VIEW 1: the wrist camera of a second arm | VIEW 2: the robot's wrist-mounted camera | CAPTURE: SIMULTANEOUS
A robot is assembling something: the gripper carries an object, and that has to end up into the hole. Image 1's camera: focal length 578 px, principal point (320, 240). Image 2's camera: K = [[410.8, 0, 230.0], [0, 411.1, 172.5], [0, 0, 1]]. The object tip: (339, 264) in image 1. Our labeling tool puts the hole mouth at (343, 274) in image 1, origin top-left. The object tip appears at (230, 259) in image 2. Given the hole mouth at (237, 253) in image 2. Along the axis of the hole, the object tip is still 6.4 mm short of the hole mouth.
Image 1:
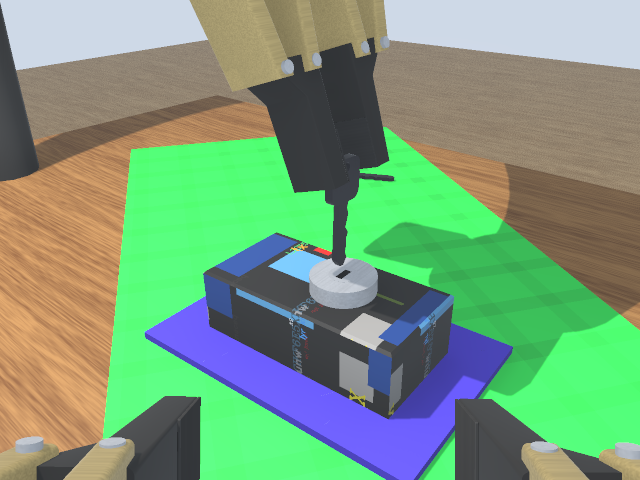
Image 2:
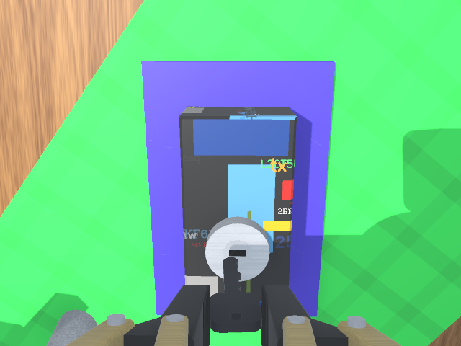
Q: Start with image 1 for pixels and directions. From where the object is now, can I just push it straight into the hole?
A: No. Swing the object's tail end 3° closer to the camera, pivoting on its tip. Shift the object 2 mm right and 2 mm farther from the camera. Then slide it straight in.
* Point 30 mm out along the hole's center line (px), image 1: (344, 212)
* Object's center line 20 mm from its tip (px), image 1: (340, 221)
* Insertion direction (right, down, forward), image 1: [0.01, 0.89, 0.46]
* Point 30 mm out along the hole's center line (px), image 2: (237, 289)
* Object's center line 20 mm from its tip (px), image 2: (232, 283)
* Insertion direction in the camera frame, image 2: [0.02, -0.29, 0.96]
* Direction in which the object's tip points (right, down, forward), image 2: [-0.04, -0.29, 0.96]
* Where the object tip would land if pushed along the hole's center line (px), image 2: (231, 252)
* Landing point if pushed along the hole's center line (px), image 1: (339, 277)
